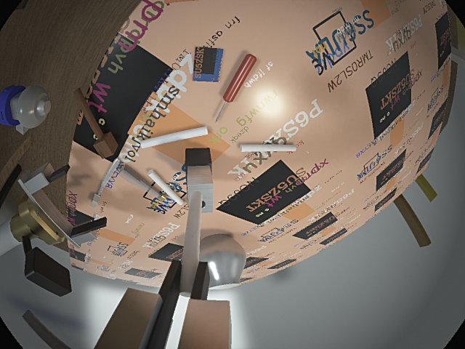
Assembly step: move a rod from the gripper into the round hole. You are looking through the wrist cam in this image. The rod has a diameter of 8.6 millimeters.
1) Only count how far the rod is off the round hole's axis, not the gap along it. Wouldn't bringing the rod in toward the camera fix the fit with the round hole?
No

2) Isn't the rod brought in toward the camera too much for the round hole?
Yes

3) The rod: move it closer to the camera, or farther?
Farther

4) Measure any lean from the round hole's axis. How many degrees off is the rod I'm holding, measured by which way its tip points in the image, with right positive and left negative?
7°

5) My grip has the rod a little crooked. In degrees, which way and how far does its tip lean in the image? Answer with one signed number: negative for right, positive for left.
-7°

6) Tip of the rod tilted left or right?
Right

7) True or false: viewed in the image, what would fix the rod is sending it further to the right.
True

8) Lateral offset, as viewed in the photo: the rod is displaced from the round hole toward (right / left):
Left

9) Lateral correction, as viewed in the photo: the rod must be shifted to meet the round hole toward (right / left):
Right
